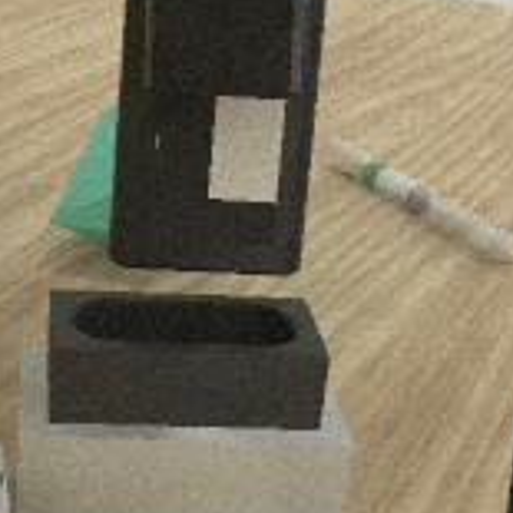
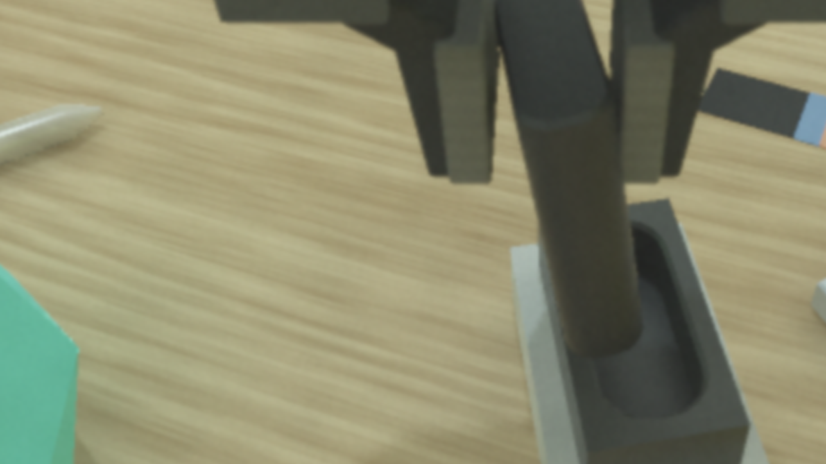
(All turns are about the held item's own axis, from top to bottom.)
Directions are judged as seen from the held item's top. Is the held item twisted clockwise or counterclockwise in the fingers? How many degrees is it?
Counterclockwise, 10 degrees
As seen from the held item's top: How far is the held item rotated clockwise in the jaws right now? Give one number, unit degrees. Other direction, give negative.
-10
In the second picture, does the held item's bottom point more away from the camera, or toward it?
Away
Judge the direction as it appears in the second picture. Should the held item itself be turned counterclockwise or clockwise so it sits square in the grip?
Clockwise
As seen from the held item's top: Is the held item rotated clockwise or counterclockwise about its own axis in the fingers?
Counterclockwise
